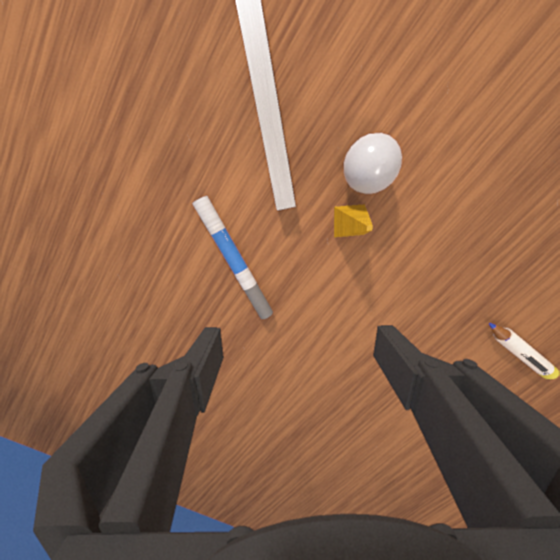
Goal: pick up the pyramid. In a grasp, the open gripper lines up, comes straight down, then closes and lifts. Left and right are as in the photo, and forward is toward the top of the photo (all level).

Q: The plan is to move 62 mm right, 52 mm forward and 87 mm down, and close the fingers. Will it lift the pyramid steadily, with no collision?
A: Yes
